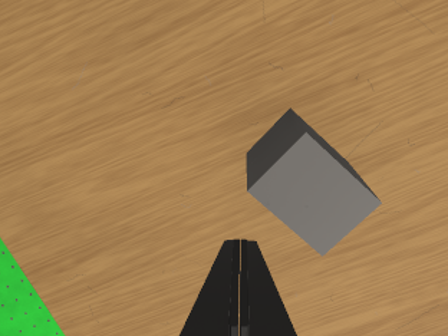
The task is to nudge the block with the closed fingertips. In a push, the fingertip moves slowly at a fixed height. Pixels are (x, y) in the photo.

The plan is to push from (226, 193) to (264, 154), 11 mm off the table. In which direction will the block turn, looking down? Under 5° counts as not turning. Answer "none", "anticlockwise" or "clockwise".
clockwise
